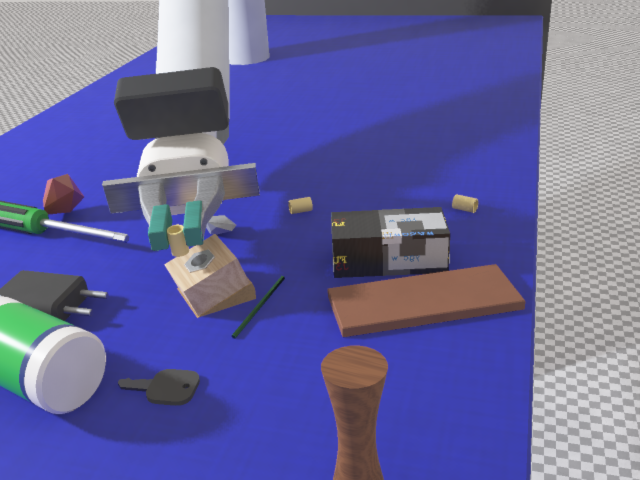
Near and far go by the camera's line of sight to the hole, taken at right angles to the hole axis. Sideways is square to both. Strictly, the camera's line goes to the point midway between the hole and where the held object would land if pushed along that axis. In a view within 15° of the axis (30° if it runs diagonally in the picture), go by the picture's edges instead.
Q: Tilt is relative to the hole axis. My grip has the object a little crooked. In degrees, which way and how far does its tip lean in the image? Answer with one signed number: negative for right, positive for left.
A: 14°
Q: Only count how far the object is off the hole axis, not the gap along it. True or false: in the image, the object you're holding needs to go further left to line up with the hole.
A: False
